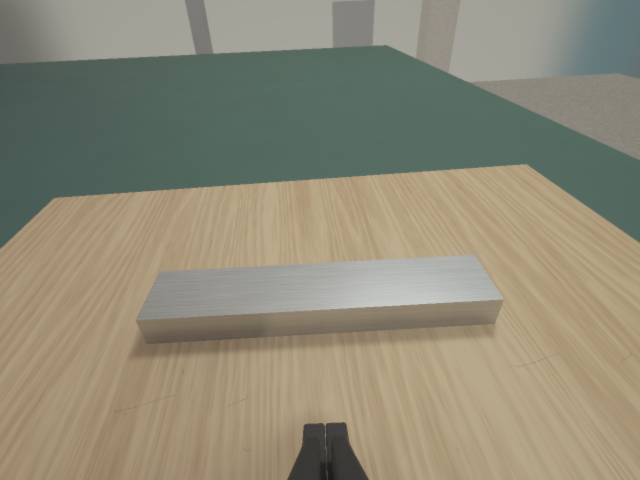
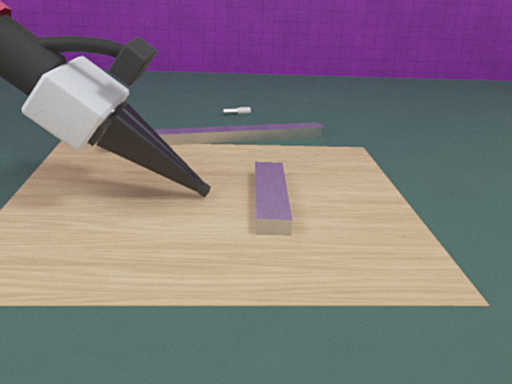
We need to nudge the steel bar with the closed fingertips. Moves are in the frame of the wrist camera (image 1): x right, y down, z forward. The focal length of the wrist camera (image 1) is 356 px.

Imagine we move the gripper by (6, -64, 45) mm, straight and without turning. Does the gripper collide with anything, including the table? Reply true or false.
false
